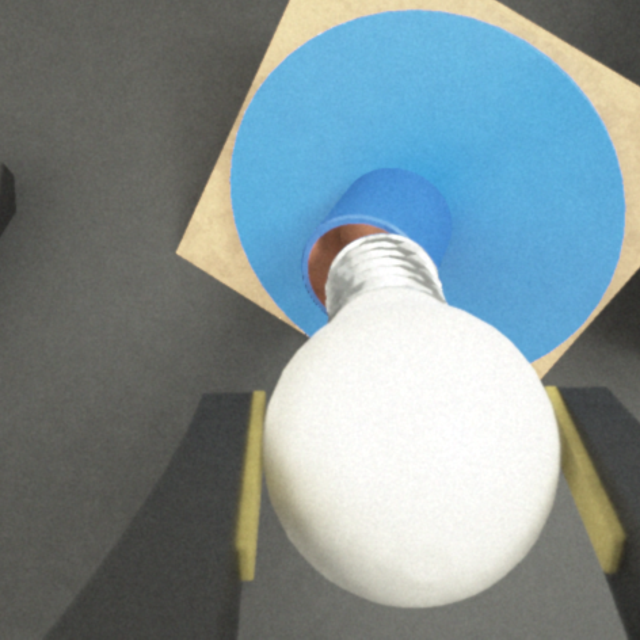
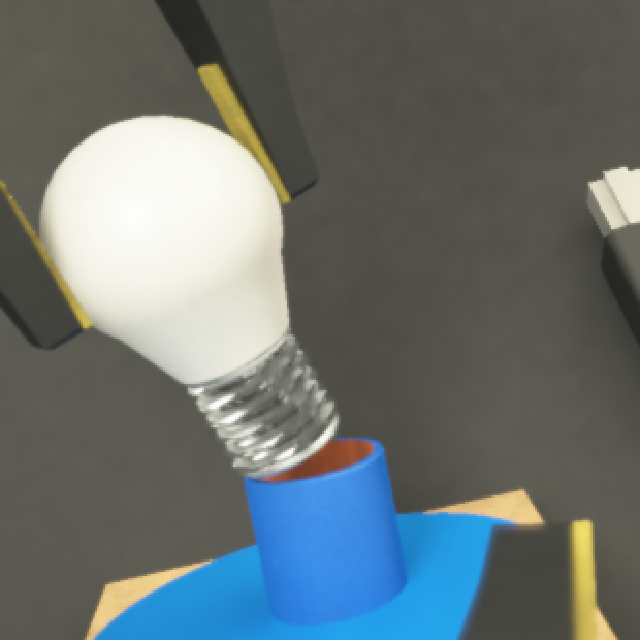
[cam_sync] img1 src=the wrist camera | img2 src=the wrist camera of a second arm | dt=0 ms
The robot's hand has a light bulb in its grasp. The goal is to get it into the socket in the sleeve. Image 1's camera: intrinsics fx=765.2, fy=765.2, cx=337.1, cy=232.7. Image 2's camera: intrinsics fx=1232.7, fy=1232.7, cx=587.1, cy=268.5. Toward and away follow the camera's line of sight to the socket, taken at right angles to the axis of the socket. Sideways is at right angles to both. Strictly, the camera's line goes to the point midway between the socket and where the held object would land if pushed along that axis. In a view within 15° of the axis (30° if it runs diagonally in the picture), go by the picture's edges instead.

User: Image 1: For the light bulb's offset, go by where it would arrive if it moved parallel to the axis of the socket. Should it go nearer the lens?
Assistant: No
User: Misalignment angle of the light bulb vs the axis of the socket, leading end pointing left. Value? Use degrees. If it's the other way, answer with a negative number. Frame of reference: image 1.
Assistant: 17
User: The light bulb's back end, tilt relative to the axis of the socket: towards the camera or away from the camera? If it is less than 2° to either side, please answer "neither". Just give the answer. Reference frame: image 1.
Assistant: towards
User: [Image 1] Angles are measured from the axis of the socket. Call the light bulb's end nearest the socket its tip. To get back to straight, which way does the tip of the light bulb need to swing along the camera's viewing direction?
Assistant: Toward the camera
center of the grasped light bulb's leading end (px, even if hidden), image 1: x=381, y=281
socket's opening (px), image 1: x=362, y=276
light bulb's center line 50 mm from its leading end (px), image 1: x=425, y=548
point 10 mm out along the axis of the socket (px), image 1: x=343, y=308
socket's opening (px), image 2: x=313, y=459
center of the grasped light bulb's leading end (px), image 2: x=290, y=445
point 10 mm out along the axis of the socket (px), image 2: x=301, y=395
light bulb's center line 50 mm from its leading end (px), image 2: x=111, y=142
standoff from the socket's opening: 3.8 mm
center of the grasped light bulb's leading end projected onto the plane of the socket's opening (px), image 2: x=295, y=470
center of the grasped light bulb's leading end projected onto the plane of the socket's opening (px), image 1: x=387, y=269
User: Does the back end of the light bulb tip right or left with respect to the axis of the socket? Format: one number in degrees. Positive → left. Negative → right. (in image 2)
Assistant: 17
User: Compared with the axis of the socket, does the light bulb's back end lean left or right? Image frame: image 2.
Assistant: left
